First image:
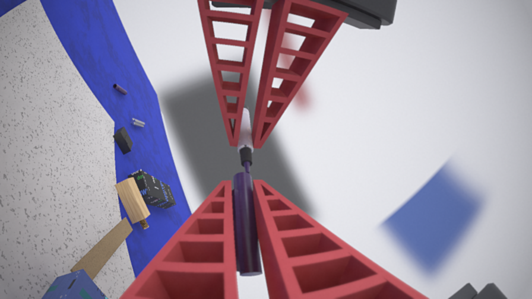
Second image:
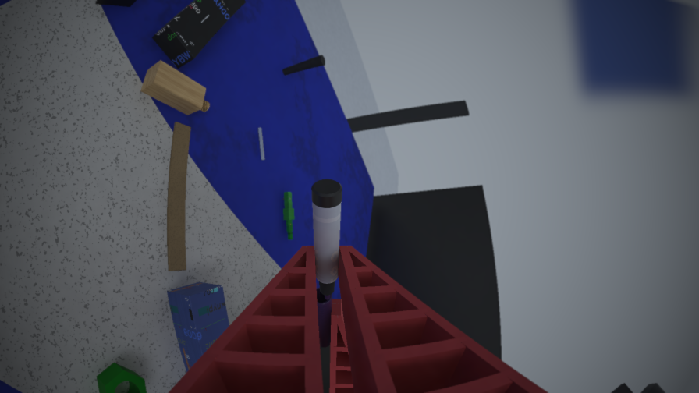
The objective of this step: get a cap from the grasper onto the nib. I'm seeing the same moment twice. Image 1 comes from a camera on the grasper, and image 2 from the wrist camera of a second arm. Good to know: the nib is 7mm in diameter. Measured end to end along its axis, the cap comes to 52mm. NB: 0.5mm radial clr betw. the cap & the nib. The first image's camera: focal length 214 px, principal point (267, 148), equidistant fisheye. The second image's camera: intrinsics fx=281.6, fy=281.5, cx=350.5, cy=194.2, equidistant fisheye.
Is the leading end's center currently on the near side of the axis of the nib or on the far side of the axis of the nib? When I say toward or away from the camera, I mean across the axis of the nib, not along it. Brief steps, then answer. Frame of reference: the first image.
The first image: leading end at (242, 177), nib at (247, 172)
The second image: leading end at (321, 295), nib at (327, 297)
Let g be the gap along the axis, d the offset away from the first image's camera, and s the offset to the right in the first image
s ≈ -3.0 mm
In the first image it looks 2.1 mm out along the axis: 0.78 g + 0.62 d + 0.01 s = 2.1
In the second image it looks -1.1 mm out along the axis: 0.56 g - 0.82 d + 0.12 s = -1.1
Solving: g = 1.3 mm, d = 1.8 mm
Answer: far side
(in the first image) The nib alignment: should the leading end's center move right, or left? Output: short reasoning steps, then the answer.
Leading end at (242, 177), nib at (247, 172)
Gap along the axis ≈ 1.3 mm
Pushed straight on, it lands at (242, 175)
Its miss has a component of 5.6 px left
Scale that way ≈ 1.85 px/mm
Offset = 5.6 / 1.85 = 3.0 mm
Answer: right
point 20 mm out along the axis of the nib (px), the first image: (250, 205)
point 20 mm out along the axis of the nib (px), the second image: (327, 319)
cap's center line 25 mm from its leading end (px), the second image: (322, 320)
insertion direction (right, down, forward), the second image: [0.06, -0.82, -0.57]
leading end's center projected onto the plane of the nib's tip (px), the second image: (321, 293)
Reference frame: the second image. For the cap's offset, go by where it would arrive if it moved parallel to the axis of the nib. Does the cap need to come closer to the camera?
Yes.
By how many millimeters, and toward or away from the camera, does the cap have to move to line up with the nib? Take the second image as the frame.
2.2 mm toward the camera.
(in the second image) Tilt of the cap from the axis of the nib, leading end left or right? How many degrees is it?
0°
